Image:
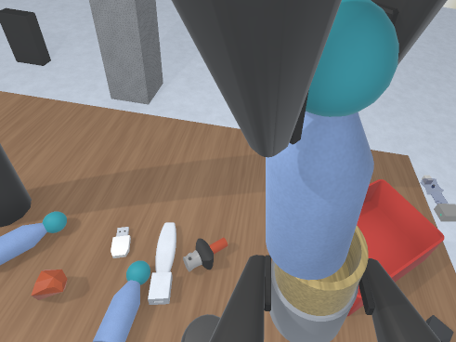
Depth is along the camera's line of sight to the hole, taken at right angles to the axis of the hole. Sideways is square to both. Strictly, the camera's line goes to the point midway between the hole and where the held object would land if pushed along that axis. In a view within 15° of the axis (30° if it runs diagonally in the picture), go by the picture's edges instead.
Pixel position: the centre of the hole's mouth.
[322, 242]

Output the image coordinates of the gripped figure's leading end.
[306, 239]

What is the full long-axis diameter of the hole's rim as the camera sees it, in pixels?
82 px

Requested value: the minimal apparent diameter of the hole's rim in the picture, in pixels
68 px

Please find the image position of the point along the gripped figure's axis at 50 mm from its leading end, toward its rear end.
[324, 109]

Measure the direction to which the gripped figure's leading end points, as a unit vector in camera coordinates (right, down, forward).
[0.01, 0.79, 0.61]

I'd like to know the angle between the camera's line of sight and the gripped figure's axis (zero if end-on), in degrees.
32.2 degrees

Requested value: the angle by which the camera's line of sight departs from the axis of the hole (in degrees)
31.2 degrees

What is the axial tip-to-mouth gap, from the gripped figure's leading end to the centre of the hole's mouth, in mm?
11.9 mm

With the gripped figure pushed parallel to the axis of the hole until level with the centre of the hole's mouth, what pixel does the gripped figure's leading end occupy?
[302, 257]

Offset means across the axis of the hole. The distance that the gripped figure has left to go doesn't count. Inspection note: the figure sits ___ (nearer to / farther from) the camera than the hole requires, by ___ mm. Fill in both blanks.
Nearer to, 7.9 mm

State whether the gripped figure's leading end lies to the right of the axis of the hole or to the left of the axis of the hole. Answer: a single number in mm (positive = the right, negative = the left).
-5.2

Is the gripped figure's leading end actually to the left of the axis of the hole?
yes

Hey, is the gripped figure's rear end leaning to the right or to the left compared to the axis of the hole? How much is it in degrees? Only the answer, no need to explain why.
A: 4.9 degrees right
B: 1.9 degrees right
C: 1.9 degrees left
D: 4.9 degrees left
C

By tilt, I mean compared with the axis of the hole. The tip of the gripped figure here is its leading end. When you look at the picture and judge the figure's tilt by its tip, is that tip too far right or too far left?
The tip is too far right.

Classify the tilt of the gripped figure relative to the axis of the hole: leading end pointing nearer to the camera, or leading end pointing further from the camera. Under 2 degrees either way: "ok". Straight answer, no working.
ok

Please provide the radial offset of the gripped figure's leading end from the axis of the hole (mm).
9.5 mm
